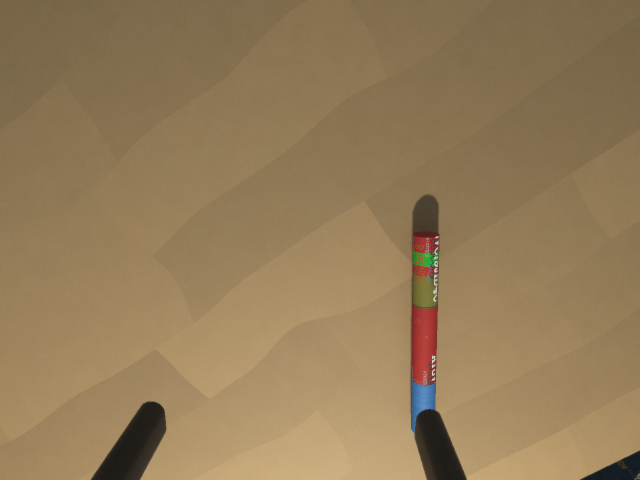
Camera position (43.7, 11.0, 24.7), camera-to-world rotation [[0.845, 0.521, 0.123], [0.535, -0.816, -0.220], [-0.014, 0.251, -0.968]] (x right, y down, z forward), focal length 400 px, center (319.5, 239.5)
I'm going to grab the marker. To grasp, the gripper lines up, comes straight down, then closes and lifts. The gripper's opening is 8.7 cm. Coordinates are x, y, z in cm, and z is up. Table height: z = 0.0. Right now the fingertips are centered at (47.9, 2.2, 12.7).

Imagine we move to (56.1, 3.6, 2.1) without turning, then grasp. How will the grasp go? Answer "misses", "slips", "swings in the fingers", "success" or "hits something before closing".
misses

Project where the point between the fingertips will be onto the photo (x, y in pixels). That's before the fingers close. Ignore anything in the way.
(428, 348)

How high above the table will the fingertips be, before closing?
2.1 cm

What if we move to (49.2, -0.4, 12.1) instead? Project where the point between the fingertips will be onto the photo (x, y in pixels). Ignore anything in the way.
(285, 474)

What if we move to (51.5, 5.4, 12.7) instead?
(430, 403)

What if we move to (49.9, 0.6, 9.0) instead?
(317, 409)

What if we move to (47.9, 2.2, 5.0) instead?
(302, 322)

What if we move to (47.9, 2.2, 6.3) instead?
(301, 333)

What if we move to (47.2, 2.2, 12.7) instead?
(275, 413)

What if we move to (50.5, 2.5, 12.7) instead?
(359, 449)
